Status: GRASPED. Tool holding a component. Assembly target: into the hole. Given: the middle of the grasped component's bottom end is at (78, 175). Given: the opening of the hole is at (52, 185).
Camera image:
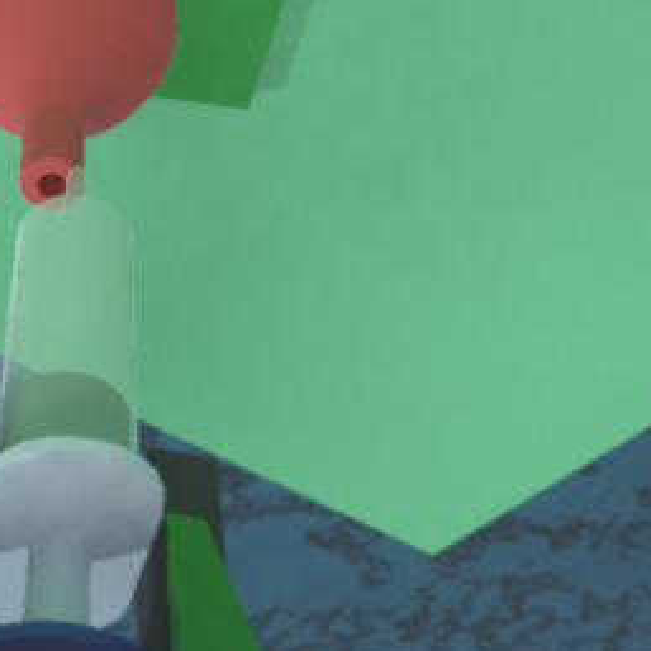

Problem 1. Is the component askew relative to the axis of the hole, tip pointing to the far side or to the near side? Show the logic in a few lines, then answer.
If it were straight, the component would be seen about 37° from end-on
It's seen about 36° from end-on
Its tail end leans 37 - 36 = 1° to the near side, so its tip points to the far side
Answer: far side
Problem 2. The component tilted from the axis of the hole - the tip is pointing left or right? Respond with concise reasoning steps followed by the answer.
Tip at (78, 175)
50 mm back along its center line: (65, 438)
If it were straight, that would be at (78, 447)
The difference has a component of 13.7 px left
At about 9.02 px/mm, that's 13.7 / 9.02 = 1.5 mm
Its tail end leans asin(1.5 / 50) = 2° that way, so its tip points right
Answer: right
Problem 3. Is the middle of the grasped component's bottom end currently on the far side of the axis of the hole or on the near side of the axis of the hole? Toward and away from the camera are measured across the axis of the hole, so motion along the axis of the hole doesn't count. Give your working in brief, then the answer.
Tip at (78, 175), hole at (52, 185)
Gap along the axis ≈ 0.2 mm
Pushed straight in, it lands at (78, 174)
Its miss has a component of 11.3 px to the near side
Scale that way ≈ 5.46 px/mm
Offset = 11.3 / 5.46 = 2.1 mm
Answer: near side
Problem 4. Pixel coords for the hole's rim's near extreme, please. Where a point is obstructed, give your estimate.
(52, 173)
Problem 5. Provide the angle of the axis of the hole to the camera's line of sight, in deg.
38
